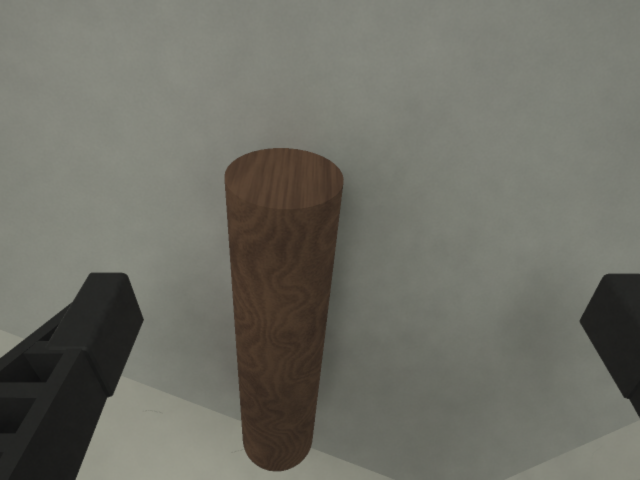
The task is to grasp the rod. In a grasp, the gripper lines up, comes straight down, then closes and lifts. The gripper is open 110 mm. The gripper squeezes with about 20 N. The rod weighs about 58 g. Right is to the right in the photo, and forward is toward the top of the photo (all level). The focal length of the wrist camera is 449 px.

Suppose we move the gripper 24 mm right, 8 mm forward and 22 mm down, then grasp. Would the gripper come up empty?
Yes.

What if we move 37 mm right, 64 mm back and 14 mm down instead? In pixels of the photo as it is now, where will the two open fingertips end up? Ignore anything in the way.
(298, 394) and (608, 395)
